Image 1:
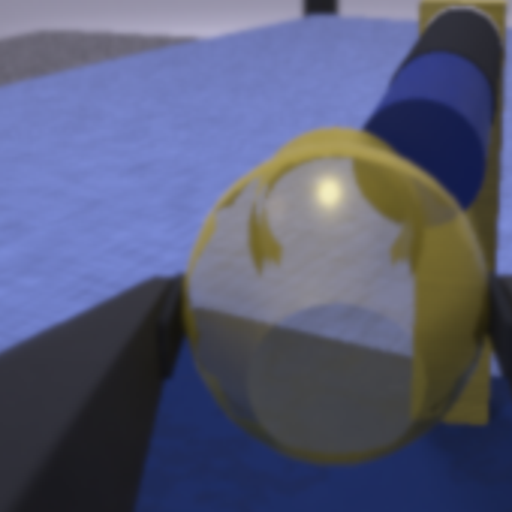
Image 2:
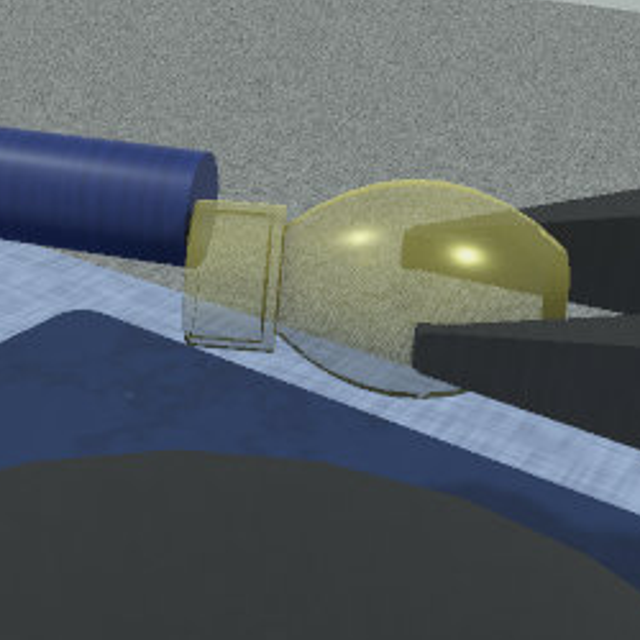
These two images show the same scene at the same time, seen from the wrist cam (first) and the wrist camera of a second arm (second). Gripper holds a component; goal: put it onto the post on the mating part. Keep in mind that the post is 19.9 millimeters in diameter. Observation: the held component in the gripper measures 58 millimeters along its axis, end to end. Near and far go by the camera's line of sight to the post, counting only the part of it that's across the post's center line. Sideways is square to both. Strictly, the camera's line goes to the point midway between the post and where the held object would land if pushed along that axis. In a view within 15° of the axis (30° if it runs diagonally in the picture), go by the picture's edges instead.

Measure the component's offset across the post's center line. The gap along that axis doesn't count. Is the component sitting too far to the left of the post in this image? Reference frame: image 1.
Yes
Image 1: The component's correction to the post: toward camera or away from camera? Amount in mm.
Toward camera, 11 mm.
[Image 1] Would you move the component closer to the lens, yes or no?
Yes
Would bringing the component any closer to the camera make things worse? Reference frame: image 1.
No
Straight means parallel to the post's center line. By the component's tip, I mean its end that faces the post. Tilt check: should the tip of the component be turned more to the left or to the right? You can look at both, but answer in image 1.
right
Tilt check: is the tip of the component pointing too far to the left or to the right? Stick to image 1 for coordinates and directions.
left
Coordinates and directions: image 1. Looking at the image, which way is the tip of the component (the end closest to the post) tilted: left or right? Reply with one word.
left
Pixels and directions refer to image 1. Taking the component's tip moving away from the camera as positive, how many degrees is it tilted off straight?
4.3°
